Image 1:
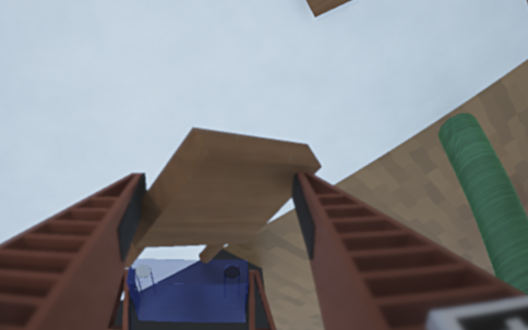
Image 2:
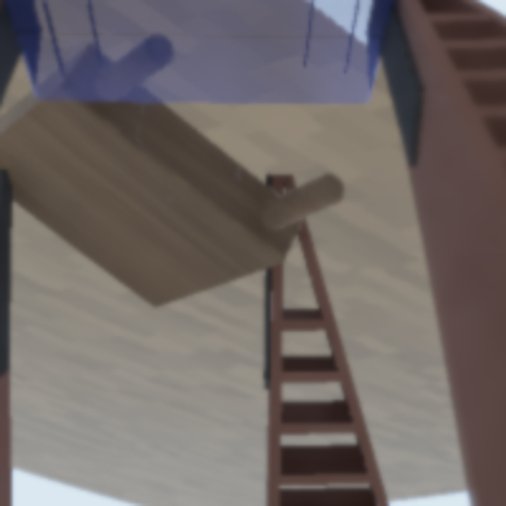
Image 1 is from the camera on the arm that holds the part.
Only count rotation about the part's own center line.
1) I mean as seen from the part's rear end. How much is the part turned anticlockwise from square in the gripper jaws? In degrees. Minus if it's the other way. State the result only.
27.1

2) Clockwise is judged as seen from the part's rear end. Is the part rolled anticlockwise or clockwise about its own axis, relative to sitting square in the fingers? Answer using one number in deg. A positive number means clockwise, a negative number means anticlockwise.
-27.1

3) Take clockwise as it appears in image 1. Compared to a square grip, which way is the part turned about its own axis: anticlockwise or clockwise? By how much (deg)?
Anticlockwise, 27.1°

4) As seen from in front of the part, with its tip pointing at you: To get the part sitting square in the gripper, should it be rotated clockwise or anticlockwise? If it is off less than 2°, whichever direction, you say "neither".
Anticlockwise
